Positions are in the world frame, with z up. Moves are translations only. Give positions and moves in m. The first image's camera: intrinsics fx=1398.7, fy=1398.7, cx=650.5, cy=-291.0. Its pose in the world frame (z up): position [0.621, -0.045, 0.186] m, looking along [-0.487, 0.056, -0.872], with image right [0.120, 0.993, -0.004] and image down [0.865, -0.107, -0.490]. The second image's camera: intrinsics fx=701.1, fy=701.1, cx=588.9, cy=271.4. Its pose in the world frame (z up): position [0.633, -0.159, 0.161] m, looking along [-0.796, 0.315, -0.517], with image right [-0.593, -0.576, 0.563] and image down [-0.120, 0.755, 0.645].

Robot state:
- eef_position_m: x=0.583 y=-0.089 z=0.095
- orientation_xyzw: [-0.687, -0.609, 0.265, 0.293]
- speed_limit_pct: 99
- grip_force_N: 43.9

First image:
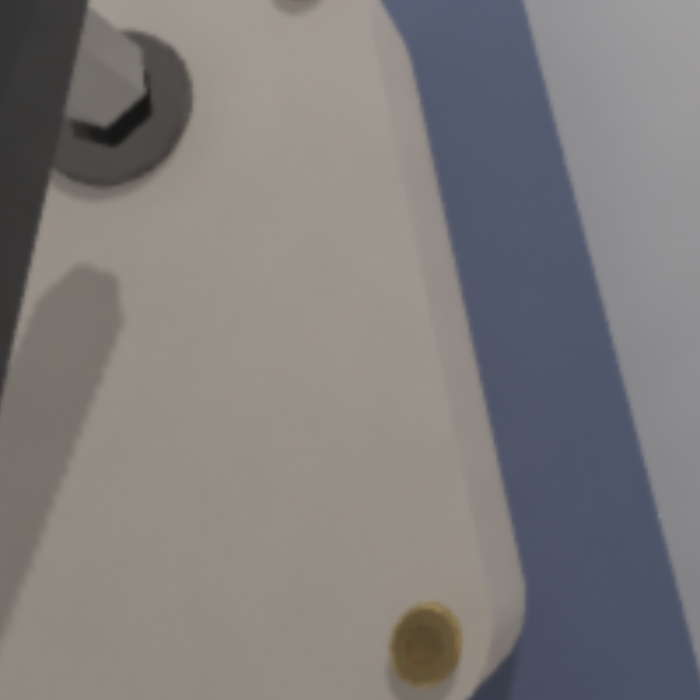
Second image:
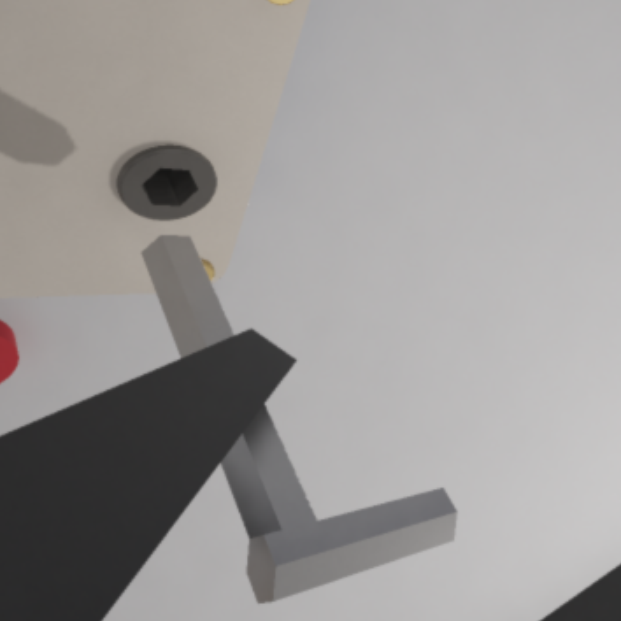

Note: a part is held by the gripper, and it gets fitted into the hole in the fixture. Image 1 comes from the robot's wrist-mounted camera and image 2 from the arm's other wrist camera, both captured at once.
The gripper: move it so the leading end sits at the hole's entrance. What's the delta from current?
x=-0.002 y=-0.004 z=-0.013
